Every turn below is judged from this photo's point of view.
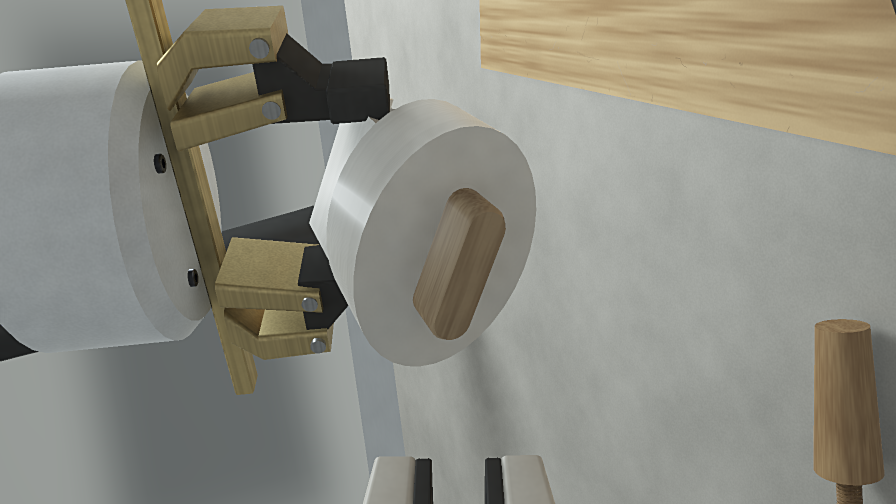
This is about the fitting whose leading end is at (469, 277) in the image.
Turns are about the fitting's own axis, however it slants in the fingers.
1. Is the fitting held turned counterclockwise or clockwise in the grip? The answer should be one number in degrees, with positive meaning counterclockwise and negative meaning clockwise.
-26.7

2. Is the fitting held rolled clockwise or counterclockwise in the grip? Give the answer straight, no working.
clockwise
